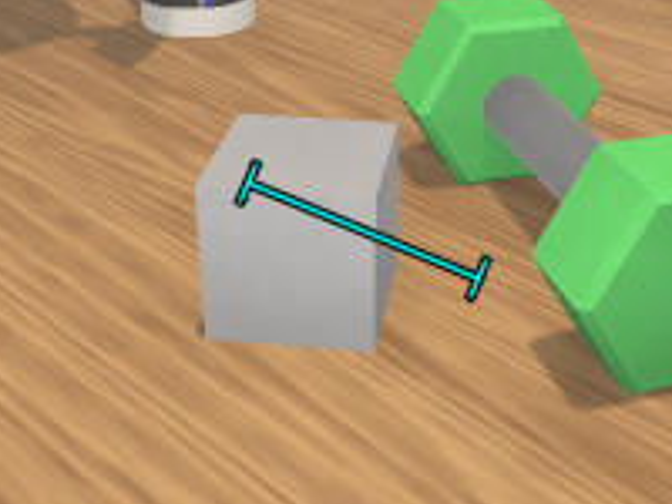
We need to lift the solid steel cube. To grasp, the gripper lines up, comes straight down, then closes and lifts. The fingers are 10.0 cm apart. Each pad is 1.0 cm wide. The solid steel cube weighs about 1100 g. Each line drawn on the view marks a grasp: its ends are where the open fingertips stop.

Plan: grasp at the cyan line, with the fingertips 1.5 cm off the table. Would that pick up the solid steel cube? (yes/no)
no
